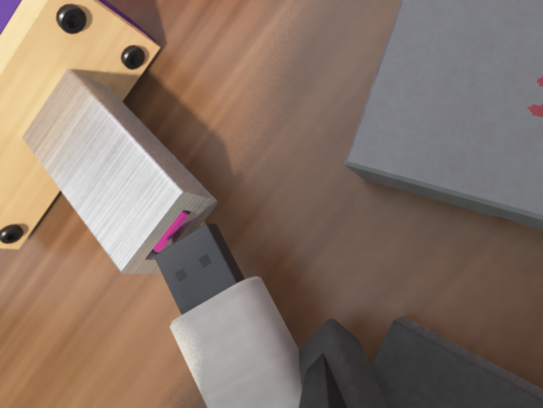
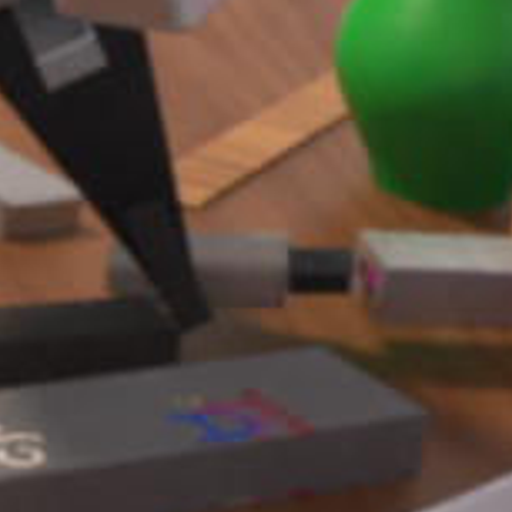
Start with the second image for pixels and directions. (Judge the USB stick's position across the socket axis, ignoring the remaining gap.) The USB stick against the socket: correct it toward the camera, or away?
away

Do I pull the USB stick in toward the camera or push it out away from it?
Push it out away from the camera, 2.9 mm.

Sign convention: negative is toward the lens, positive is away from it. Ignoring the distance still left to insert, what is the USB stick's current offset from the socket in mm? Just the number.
-2.9

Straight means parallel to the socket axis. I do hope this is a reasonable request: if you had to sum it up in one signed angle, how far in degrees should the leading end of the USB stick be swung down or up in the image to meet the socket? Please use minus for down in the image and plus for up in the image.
-1.6°

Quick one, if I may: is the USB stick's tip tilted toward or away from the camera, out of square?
Toward

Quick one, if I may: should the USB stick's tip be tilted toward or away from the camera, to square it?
Away

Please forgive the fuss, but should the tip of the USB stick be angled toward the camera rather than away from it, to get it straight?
No

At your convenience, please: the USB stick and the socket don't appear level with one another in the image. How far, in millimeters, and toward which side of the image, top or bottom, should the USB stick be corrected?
Toward the bottom, 0.9 mm

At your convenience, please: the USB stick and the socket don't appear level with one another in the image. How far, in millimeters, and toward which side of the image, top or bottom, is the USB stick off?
Toward the top, 0.9 mm

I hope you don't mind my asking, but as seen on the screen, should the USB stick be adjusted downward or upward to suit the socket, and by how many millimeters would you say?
Downward, 0.9 mm
